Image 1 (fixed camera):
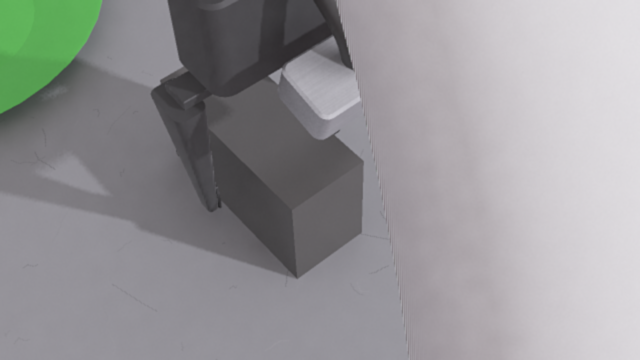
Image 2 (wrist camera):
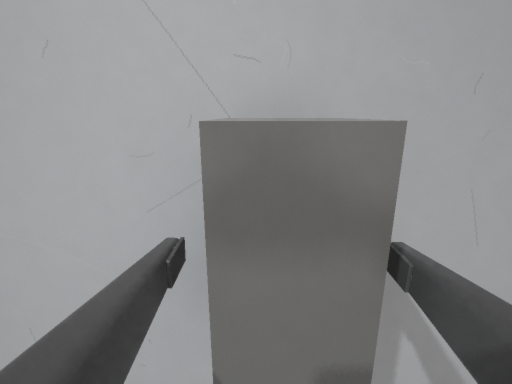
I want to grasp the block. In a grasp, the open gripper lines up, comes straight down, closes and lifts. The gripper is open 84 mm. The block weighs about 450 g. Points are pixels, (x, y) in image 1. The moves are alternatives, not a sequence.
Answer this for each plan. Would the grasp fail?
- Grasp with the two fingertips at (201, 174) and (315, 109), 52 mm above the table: No.
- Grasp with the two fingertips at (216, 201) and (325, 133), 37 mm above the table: No.
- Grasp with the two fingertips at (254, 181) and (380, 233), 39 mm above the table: Yes.
